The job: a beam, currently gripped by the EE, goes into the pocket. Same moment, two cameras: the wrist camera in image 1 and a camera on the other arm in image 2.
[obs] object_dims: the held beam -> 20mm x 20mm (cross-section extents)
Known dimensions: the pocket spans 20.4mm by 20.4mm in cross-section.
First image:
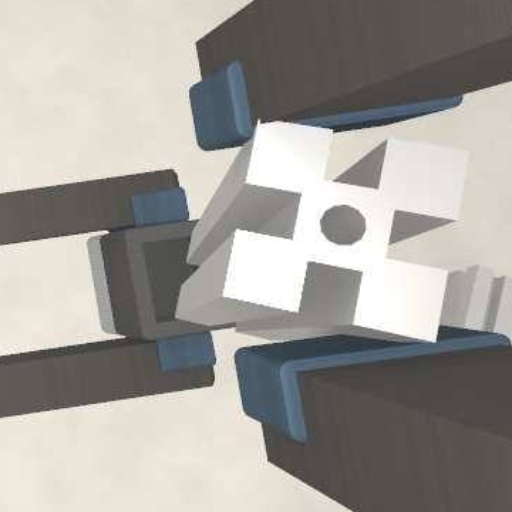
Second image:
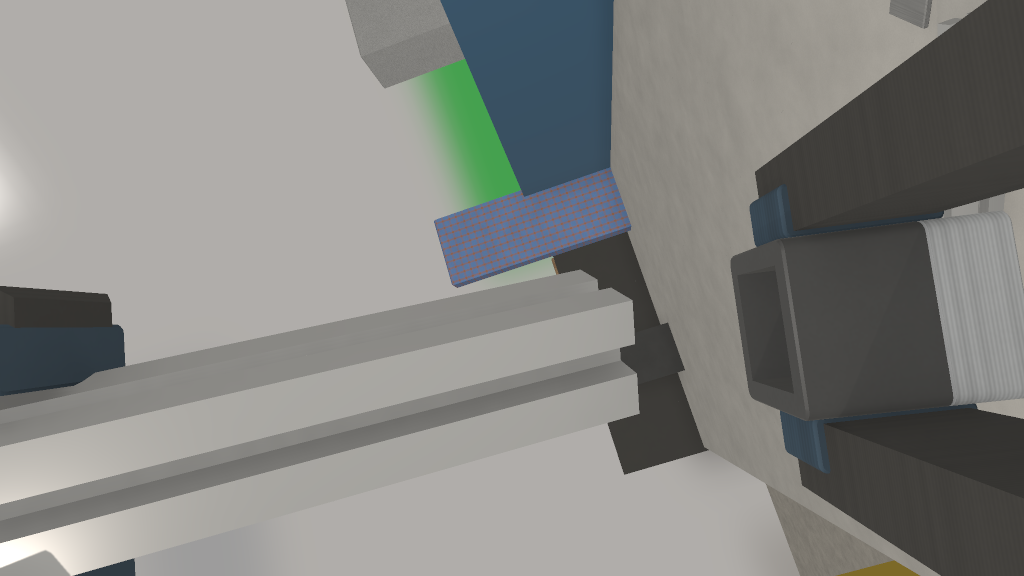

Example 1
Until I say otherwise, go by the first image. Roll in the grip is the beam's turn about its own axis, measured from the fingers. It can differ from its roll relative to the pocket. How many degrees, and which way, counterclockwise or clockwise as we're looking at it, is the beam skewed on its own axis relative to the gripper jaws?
20 degrees clockwise
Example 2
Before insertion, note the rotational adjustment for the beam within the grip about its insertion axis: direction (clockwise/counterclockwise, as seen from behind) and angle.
Counterclockwise, 20°
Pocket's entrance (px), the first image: [188, 277]
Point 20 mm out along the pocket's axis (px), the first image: [224, 276]
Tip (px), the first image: [231, 284]
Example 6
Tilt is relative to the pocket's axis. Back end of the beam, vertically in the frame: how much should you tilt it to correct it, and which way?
4°, down
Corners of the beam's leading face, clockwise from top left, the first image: [192, 231], [289, 250], [271, 340], [174, 317]
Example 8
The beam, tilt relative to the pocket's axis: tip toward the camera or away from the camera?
Away
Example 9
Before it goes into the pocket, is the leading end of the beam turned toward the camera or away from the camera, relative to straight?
away
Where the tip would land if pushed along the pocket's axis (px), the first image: [181, 285]
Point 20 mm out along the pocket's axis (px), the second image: [647, 341]
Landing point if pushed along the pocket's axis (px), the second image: [765, 318]
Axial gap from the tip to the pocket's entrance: 27.0 mm
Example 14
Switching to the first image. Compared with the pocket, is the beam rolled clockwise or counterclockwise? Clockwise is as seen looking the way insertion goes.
Clockwise
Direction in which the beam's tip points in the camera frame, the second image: [0.95, -0.20, 0.25]
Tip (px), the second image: [608, 337]
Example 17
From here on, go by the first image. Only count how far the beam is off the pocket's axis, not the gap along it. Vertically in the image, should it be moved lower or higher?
Higher
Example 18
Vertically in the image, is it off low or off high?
Low
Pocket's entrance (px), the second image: [762, 328]
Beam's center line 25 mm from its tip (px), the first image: [245, 276]
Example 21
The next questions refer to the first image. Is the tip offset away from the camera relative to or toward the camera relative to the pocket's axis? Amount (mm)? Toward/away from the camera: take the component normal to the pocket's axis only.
Toward, 1.9 mm
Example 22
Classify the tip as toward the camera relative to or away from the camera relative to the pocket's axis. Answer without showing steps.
Toward
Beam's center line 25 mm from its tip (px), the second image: [470, 371]
